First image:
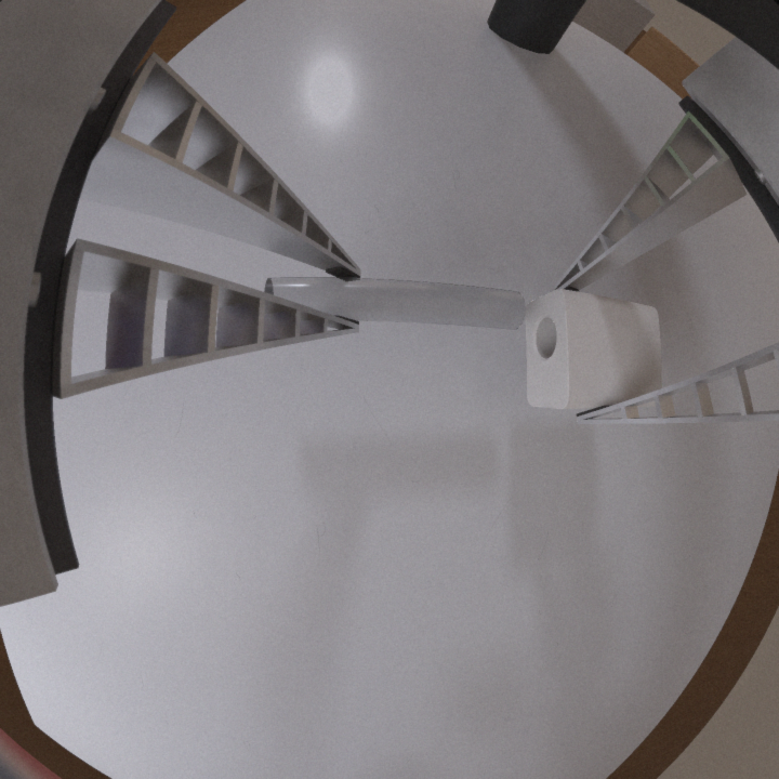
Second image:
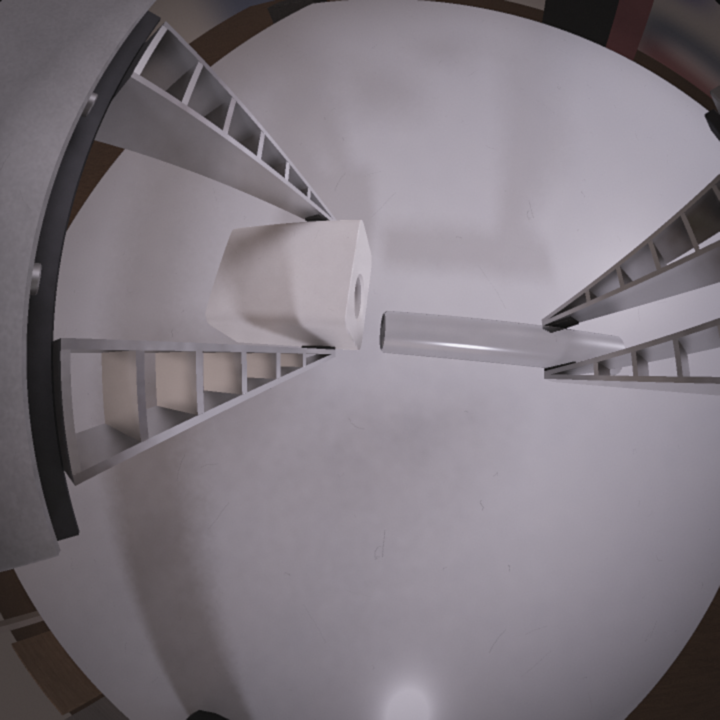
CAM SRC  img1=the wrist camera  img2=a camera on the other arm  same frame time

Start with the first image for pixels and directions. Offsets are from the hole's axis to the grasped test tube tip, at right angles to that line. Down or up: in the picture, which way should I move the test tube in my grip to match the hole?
down

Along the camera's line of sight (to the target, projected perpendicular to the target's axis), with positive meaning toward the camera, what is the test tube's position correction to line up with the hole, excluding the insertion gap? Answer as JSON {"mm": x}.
{"mm": 7.1}

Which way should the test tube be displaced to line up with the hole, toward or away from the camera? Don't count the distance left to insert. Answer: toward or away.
toward

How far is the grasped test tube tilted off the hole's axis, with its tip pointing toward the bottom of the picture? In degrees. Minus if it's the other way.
1

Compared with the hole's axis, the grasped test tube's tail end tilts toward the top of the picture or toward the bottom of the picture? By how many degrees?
Up, 1°

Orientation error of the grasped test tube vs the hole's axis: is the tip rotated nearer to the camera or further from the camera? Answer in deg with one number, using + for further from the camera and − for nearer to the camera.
0
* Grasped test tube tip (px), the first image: (517, 310)
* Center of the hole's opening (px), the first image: (544, 337)
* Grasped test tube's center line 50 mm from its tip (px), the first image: (394, 300)
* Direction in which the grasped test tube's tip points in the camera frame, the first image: [0.99, 0.01, 0.12]
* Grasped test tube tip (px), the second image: (382, 331)
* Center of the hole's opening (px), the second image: (359, 298)
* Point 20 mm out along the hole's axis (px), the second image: (412, 300)
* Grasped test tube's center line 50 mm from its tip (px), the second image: (514, 343)
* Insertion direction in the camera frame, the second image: [-0.98, -0.08, 0.19]
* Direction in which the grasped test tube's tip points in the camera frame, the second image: [-0.97, -0.09, 0.20]
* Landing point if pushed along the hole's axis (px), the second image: (358, 330)
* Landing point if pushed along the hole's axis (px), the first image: (536, 312)

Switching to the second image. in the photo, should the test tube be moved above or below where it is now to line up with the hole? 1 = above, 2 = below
1
